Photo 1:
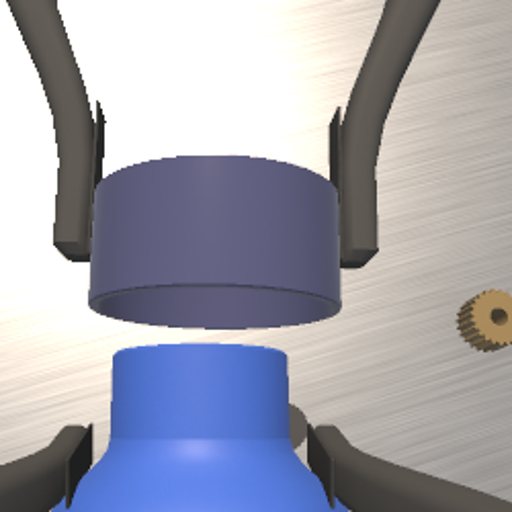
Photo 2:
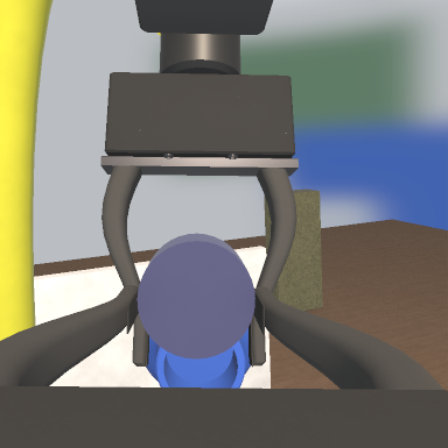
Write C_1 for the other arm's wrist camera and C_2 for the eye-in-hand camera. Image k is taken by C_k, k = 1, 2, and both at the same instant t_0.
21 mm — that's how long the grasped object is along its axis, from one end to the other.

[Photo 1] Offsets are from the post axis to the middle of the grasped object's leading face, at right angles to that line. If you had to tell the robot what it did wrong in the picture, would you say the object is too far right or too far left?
I'd say it's too far right.
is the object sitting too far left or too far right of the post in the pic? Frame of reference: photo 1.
too far right
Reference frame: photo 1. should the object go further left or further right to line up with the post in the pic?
further left
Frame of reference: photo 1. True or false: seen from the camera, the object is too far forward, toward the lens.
True
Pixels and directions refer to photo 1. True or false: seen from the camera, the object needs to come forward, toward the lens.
False
